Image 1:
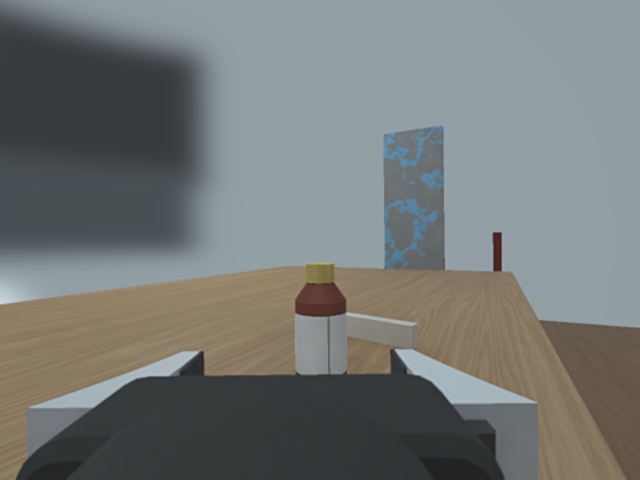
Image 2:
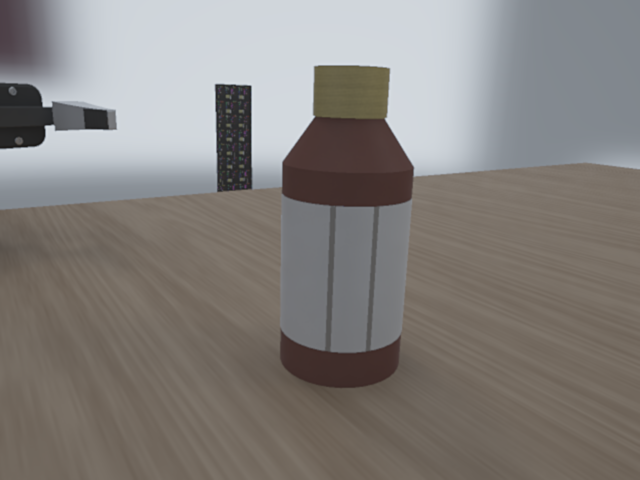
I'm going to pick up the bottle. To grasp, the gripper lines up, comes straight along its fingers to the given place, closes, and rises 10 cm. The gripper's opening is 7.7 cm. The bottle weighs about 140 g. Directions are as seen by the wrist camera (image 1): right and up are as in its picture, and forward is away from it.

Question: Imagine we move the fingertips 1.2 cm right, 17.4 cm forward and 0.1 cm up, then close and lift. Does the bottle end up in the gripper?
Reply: No

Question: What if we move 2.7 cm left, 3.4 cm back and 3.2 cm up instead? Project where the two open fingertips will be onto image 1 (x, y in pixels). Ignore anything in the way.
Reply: [86, 303] and [327, 300]

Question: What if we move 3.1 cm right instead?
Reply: [278, 366] and [463, 364]
